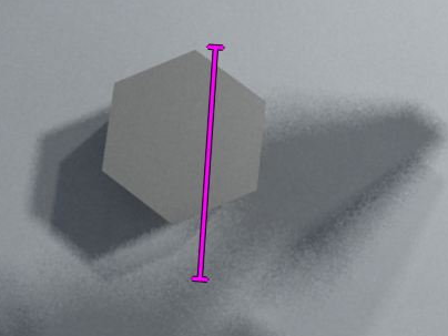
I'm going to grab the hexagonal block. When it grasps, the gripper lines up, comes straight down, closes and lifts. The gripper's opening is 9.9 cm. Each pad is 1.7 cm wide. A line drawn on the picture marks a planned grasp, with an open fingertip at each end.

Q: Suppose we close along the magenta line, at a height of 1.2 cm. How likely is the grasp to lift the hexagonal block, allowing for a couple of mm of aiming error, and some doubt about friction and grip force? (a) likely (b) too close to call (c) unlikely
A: a
